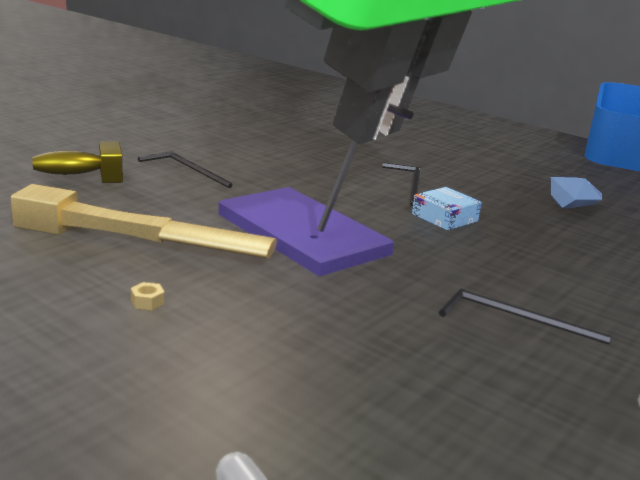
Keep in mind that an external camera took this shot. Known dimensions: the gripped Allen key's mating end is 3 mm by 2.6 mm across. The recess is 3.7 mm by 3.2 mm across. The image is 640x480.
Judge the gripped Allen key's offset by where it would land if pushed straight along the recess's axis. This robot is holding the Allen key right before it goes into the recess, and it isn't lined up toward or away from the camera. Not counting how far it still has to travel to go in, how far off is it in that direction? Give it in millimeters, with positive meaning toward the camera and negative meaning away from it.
+3.1 mm

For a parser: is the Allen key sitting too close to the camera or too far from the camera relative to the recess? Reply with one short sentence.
It is too close to the camera.

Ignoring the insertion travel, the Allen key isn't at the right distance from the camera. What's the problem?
It's too close to the camera.

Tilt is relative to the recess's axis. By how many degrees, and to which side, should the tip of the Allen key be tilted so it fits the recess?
16° to the right

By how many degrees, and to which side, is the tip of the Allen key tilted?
16° to the left

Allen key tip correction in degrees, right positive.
16

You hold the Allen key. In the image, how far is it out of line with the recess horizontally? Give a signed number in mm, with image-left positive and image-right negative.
-2.2 mm

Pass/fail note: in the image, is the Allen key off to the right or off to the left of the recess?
Off to the right

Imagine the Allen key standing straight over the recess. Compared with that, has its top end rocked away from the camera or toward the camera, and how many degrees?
Away from the camera, 14 degrees.
